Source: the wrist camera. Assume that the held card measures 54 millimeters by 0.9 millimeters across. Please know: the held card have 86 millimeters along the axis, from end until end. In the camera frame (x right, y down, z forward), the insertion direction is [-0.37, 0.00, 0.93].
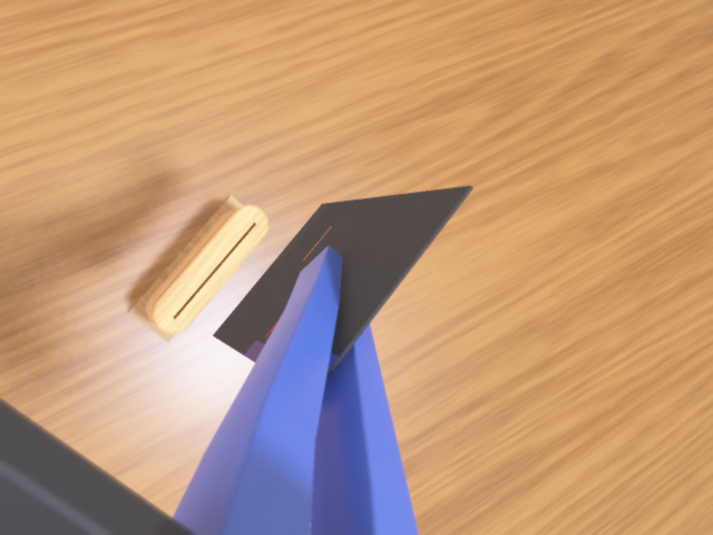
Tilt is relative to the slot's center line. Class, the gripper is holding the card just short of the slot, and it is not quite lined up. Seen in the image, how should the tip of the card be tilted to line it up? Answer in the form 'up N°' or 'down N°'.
down 2°
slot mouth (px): (215, 269)
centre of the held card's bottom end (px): (269, 268)
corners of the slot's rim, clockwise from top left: (253, 224), (255, 225), (176, 317), (174, 315)
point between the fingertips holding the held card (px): (332, 275)
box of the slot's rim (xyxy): [174, 224, 255, 317]
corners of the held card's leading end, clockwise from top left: (319, 206), (321, 208), (217, 333), (215, 331)
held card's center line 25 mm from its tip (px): (295, 272)
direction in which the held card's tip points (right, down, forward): [-0.41, -0.04, 0.91]
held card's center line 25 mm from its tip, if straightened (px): (291, 268)
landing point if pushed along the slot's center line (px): (218, 268)
